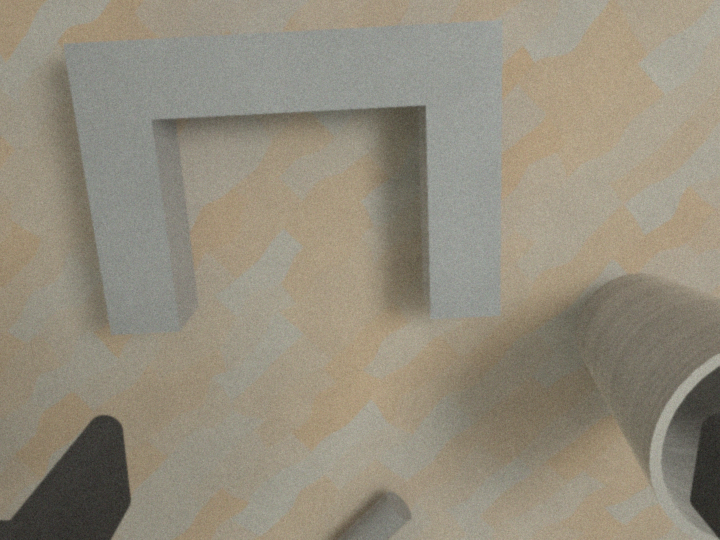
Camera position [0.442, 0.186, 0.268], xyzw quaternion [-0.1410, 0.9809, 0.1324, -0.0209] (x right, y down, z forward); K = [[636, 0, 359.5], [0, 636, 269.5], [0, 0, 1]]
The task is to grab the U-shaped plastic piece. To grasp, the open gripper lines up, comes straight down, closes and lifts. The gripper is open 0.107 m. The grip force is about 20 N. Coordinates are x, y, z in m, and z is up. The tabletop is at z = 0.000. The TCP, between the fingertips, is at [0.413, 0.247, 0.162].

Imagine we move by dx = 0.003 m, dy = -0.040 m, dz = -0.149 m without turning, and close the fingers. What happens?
It's held firmly, and lifts cleanly.
